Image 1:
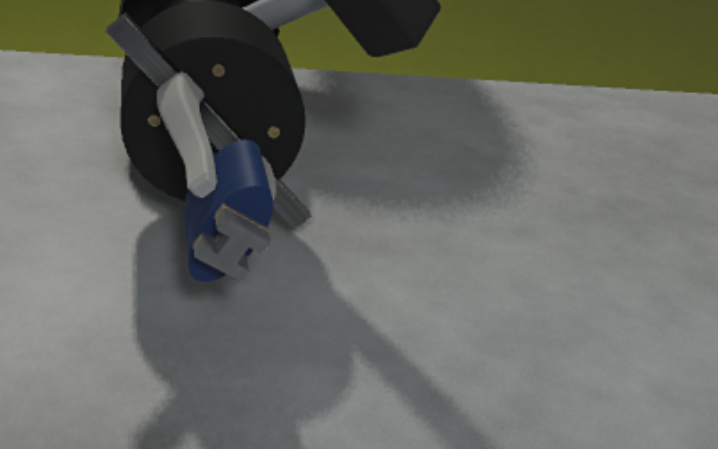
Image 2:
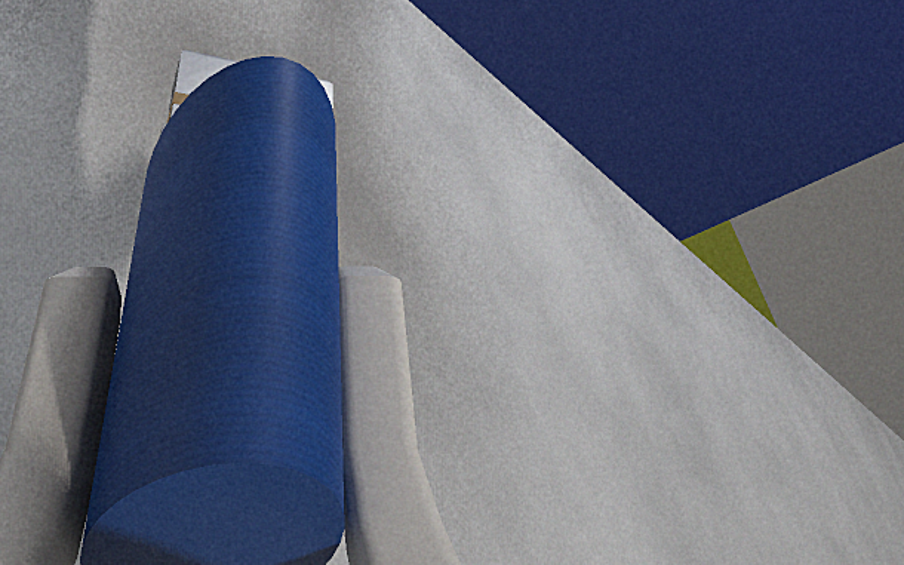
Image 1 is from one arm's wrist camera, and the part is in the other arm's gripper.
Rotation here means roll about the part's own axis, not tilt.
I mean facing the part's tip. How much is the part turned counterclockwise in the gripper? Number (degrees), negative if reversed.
+16

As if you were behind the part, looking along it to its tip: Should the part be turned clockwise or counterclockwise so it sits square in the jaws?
counterclockwise
